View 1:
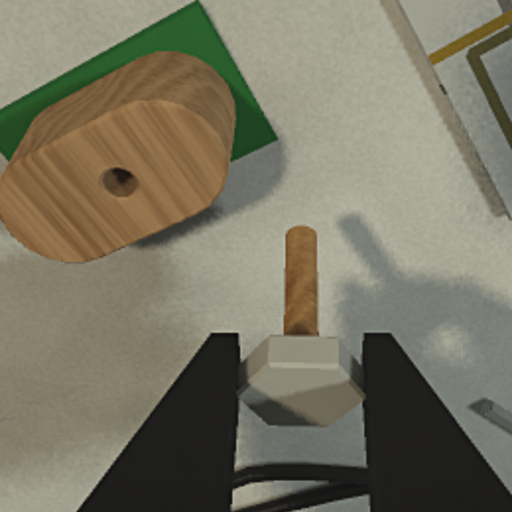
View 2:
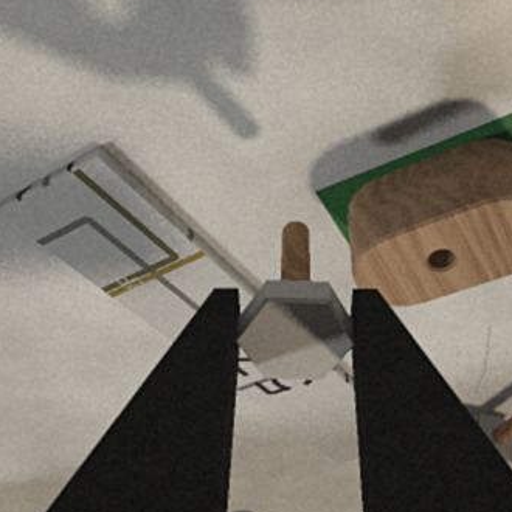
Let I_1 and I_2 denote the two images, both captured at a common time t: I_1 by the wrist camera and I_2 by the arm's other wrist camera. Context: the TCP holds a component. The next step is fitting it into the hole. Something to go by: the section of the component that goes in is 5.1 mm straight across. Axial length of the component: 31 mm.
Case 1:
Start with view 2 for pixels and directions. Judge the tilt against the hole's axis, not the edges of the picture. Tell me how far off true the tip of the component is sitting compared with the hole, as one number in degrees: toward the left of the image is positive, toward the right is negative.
1.9°

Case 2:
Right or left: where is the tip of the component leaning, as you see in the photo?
left

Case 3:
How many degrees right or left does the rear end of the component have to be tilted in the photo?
1.9° left.

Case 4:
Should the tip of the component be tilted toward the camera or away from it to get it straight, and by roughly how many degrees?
Toward the camera, 10.1°

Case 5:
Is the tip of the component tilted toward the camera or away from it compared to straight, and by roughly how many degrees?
Away from the camera, 10.1°

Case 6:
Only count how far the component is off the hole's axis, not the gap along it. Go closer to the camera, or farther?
Farther.

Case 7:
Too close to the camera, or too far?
Too close.

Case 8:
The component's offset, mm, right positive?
-26.8 mm
